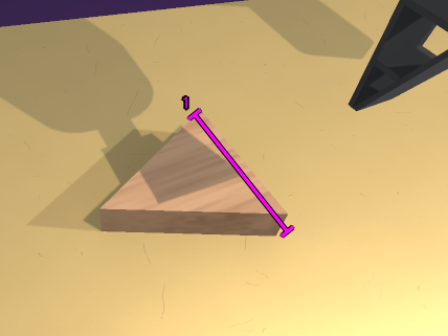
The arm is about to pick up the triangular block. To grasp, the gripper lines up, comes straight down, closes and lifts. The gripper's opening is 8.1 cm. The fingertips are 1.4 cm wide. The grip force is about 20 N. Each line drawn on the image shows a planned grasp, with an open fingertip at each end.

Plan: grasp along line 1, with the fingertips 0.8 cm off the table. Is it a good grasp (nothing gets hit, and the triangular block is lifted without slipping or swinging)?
Yes
